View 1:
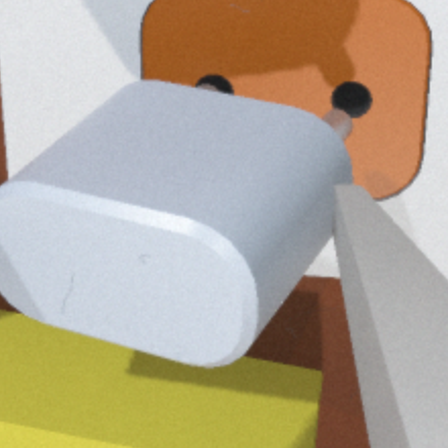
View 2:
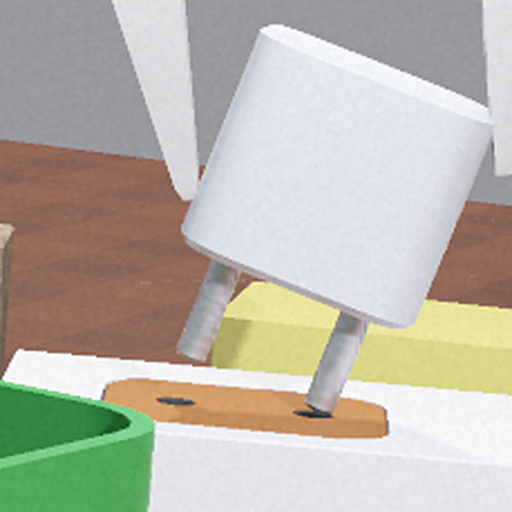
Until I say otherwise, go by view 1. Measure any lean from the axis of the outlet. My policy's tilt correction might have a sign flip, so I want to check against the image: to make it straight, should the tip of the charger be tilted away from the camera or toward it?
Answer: The tip should be tilted away from the camera.
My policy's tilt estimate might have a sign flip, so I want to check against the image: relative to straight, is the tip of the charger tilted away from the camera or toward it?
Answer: The tip is tilted toward the camera.
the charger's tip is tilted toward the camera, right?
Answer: yes
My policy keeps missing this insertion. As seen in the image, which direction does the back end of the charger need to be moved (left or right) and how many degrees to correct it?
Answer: Right, 16.8 degrees
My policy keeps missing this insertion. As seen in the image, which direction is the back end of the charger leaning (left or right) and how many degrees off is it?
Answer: Left, 16.8 degrees
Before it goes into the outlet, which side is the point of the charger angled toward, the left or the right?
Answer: It's angled toward the right.
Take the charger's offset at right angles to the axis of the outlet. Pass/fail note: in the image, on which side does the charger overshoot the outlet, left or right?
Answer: Left
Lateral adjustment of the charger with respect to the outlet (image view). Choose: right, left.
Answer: Right
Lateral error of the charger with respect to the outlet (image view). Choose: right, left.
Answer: Left
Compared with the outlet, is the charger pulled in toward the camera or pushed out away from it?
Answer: Pushed out
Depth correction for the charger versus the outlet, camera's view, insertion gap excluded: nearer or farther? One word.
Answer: nearer
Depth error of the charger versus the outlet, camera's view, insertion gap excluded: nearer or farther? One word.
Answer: farther
